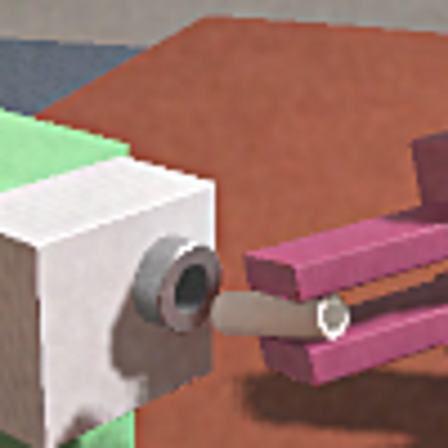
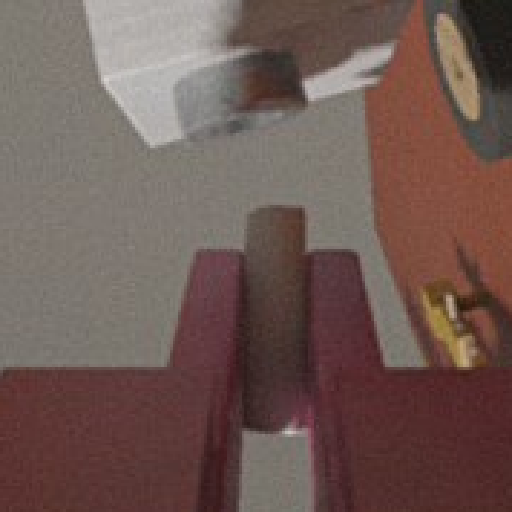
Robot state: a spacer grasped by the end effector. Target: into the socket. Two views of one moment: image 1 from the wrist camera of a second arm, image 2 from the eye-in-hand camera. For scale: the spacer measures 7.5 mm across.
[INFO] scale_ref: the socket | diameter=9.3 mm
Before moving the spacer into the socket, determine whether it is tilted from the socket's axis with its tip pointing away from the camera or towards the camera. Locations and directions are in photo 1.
Away
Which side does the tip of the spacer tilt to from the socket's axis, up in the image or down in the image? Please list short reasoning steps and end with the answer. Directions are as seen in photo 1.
Tip at (227, 313)
20 mm back along its center line: (314, 315)
If it were straight, that would be at (318, 346)
The difference has a component of 28.3 px up in the image
At about 6.13 px/mm, that's 28.3 / 6.13 = 4.6 mm
Its back end leans asin(4.6 / 20) = 13° that way, so its tip points down in the image
Answer: Down
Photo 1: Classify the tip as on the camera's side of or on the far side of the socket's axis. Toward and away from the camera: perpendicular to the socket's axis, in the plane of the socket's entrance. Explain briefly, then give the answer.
Photo 1: tip at (227, 313), socket at (191, 288)
Photo 2: tip at (275, 208), socket at (247, 123)
Let g be the gap along the axis, d the offset away from photo 1's camera, and s the offset downward in photo 1
s ≈ 1.9 mm
In photo 1 it looks 7.1 mm out along the axis: 0.78 g + 0.63 d = 7.1
In photo 2 it looks 11.0 mm out along the axis: 0.98 g - 0.16 d + 0.1 s = 11.0
Solving: g = 10.7 mm, d = -2.0 mm
Answer: Camera's side
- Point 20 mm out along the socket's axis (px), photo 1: (278, 319)
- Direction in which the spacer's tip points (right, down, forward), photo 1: [-0.69, 0.01, 0.72]
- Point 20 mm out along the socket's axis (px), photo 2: (291, 287)
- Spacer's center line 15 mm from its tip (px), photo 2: (275, 342)
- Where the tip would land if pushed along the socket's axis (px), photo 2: (253, 125)
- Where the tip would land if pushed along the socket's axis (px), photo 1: (182, 296)
